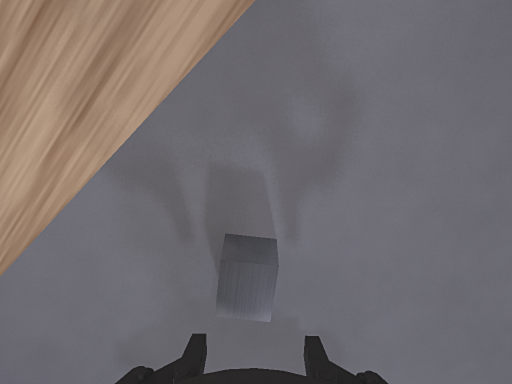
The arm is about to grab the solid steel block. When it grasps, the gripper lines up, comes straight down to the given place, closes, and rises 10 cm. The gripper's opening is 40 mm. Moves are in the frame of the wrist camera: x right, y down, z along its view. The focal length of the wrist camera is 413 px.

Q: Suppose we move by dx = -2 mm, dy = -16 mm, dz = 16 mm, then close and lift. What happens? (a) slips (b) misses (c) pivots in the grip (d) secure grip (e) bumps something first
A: d

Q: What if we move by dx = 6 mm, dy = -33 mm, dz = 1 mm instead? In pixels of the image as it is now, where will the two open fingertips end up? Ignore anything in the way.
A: (221, 262) and (318, 264)

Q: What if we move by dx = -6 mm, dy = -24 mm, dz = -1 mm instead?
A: (191, 285) and (289, 287)
